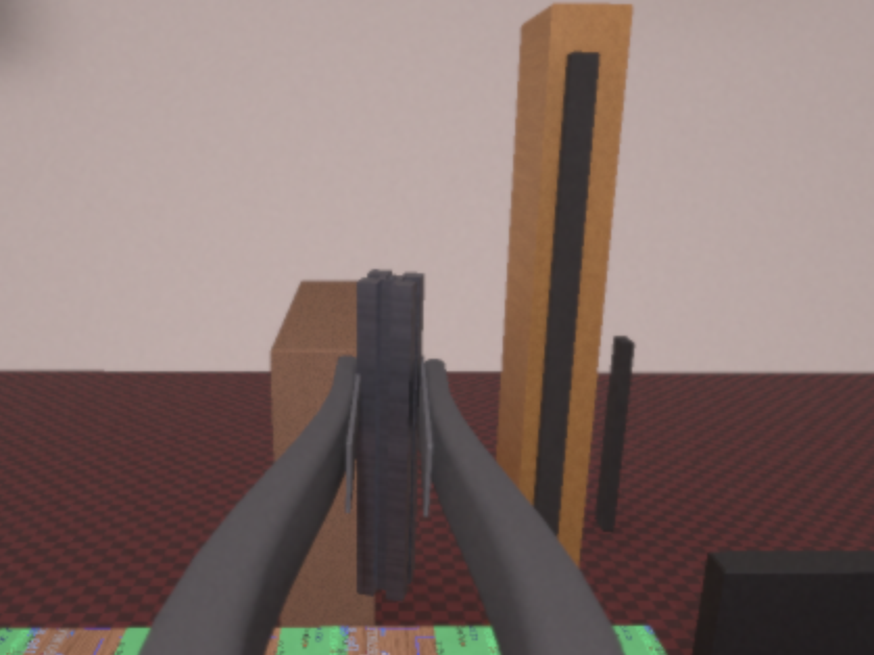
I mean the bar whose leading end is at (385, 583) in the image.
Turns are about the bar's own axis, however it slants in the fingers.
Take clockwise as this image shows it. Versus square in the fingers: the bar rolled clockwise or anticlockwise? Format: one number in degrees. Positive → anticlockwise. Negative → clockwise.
-15
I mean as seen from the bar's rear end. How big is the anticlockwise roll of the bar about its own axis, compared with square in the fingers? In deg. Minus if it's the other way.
-15
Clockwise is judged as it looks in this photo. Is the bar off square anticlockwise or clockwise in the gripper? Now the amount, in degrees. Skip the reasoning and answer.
15° clockwise
